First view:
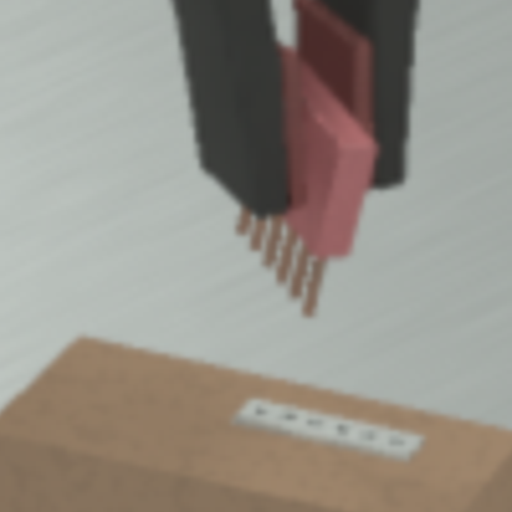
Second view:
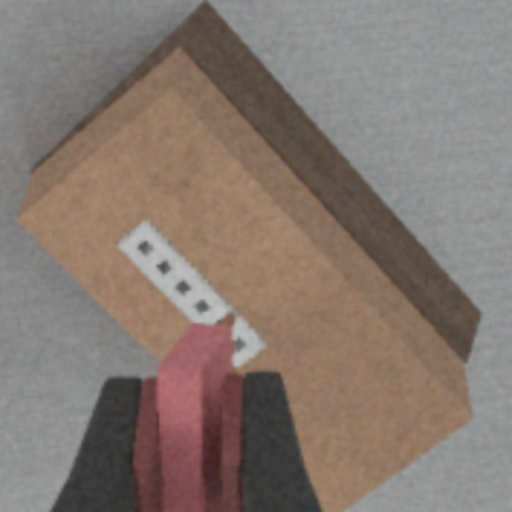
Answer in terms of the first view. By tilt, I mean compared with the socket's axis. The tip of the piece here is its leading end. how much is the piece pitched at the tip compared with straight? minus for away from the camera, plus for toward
-2.4°
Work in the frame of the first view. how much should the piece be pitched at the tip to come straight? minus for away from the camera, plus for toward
+2.4°
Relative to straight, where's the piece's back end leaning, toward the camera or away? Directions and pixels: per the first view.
It's leaning toward the camera.
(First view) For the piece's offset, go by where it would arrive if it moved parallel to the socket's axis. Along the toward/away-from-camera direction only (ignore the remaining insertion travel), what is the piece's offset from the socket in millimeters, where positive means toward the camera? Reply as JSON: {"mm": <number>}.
{"mm": 0.9}
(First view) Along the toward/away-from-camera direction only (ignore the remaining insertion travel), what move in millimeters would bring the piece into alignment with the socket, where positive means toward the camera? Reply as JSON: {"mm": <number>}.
{"mm": -0.9}
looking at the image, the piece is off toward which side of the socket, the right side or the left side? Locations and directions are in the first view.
the left side
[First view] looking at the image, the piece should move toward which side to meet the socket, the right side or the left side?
the right side
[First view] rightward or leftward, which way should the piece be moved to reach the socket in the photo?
rightward
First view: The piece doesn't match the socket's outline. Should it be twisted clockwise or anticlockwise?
anticlockwise
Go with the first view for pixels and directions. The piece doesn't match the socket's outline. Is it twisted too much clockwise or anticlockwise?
clockwise
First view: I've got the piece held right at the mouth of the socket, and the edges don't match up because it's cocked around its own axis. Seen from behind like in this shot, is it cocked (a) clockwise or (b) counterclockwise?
a
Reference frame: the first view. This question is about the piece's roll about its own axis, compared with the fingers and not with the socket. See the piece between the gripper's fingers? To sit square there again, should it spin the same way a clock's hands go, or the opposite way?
It should spin the opposite way to a clock's hands, by 1.9°.
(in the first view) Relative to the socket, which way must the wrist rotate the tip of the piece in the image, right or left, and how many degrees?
Right, 12.8 degrees
